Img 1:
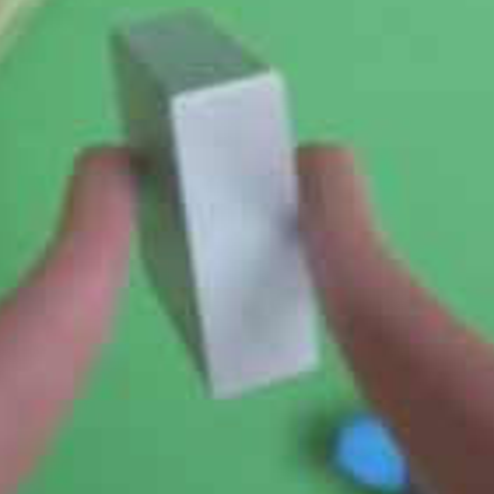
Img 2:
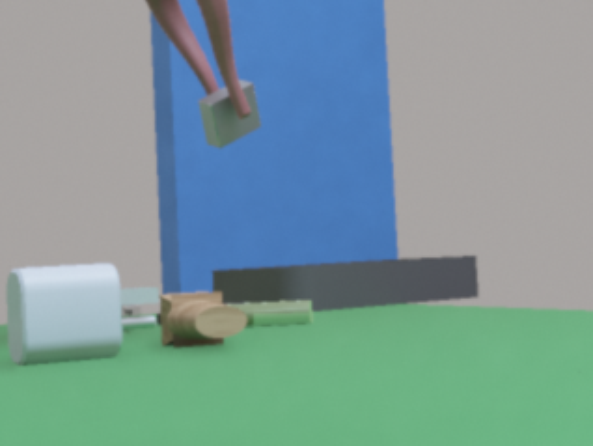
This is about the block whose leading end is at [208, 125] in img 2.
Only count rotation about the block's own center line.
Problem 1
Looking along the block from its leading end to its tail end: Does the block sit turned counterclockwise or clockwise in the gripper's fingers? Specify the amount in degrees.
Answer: 18° clockwise
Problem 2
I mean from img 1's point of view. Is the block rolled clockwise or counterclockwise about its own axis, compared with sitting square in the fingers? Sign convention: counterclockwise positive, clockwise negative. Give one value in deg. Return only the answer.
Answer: 18
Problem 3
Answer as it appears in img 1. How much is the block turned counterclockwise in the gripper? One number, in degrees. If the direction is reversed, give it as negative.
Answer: 18
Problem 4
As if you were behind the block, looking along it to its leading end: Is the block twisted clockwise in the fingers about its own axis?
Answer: no
